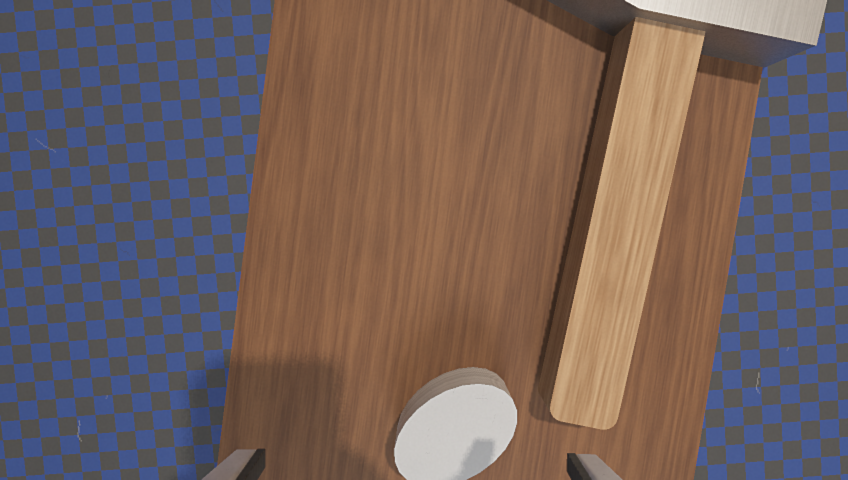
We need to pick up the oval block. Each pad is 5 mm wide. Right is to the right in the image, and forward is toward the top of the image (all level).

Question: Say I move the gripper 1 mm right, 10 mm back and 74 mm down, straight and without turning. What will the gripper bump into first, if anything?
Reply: Nothing

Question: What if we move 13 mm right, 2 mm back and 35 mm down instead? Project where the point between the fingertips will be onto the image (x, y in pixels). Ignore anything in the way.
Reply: (459, 415)

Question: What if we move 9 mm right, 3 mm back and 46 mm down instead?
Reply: (443, 405)
